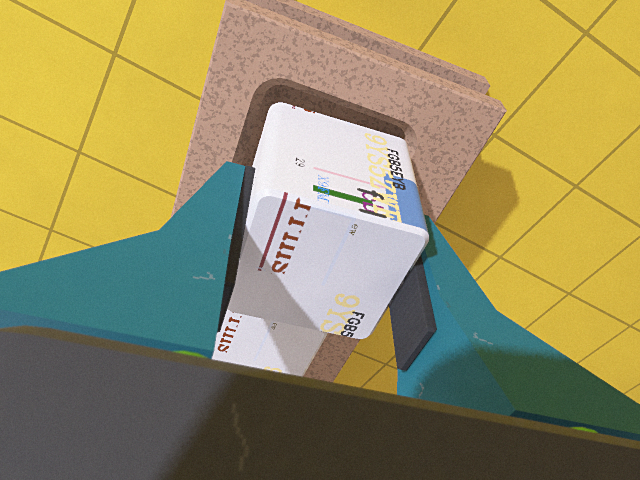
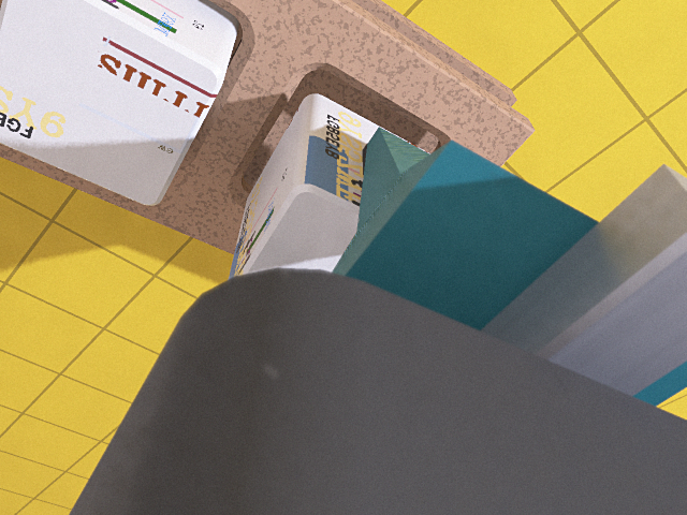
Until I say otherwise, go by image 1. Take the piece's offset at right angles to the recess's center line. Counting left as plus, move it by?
1 mm

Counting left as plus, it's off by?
-1 mm

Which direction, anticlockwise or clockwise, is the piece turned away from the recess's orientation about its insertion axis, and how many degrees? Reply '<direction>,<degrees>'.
anticlockwise,3

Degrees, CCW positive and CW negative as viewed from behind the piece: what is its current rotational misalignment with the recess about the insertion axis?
3°

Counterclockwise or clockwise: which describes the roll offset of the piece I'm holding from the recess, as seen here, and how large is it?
Counterclockwise, 3°.

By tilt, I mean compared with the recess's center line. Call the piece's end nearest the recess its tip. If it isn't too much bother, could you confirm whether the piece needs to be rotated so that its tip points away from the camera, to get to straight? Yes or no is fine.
Yes

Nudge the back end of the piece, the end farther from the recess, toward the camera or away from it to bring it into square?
Toward the camera

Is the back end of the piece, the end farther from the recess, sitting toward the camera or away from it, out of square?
Away from it
